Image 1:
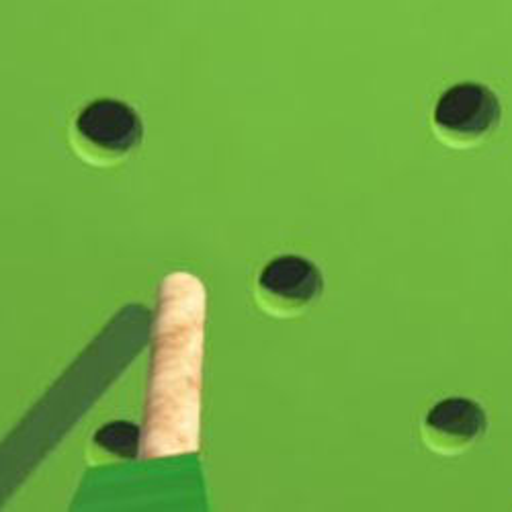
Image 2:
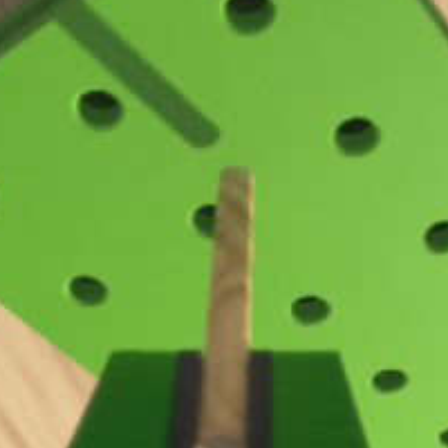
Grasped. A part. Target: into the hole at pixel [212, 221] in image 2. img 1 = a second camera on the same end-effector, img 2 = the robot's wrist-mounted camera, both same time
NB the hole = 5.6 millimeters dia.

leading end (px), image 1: (179, 294)
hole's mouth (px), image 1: (288, 286)
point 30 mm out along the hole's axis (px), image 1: (343, 502)
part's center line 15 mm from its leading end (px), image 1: (171, 404)
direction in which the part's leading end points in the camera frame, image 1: [0.00, -0.33, 0.95]
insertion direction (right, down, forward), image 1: [-0.10, -0.26, 0.96]
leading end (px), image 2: (235, 180)
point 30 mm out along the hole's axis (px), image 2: (214, 398)
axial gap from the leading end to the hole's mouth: 3.3 mm
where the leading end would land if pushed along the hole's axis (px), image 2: (235, 164)
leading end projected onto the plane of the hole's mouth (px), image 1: (178, 276)

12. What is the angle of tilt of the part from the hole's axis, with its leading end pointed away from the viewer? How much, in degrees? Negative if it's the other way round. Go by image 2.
6

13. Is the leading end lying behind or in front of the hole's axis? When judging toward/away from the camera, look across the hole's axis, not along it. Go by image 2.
in front

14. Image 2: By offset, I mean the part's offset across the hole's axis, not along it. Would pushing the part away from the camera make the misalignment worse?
No

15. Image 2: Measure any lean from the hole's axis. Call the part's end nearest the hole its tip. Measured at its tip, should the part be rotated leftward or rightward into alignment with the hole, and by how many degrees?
Leftward, 3°

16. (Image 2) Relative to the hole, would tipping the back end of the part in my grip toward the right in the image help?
Yes

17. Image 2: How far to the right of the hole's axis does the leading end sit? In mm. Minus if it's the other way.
3.2

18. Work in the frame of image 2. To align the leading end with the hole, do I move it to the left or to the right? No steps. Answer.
left

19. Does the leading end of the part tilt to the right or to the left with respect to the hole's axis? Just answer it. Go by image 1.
right
